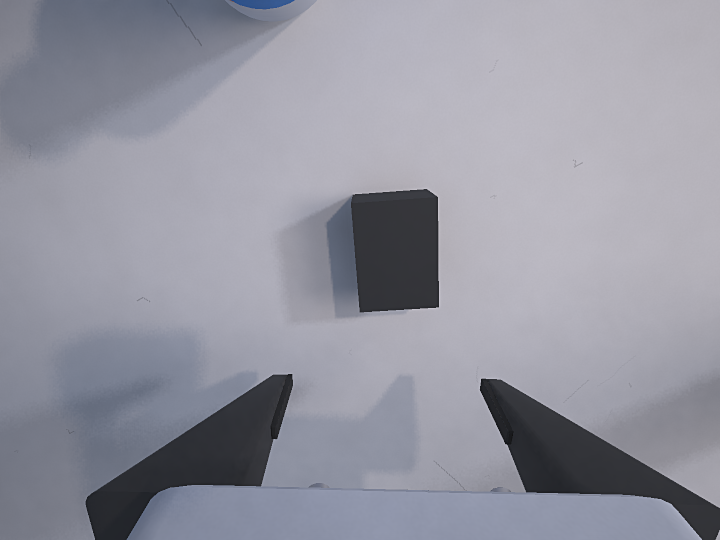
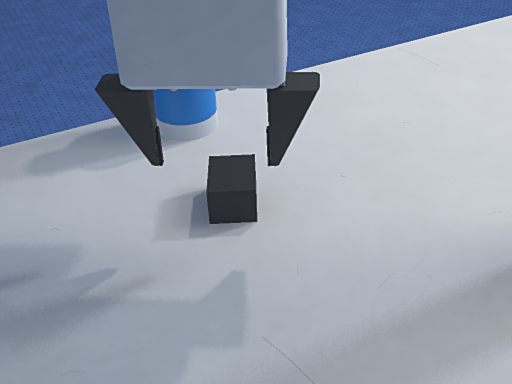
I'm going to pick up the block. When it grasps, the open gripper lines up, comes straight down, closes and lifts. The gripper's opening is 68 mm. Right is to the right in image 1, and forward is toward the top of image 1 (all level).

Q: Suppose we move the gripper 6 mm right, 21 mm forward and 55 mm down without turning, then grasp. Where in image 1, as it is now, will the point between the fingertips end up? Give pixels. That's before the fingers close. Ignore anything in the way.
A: [393, 276]

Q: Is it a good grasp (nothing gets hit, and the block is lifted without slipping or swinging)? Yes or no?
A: Yes

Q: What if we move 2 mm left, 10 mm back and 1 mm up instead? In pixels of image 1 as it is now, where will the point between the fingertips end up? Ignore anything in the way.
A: [380, 404]
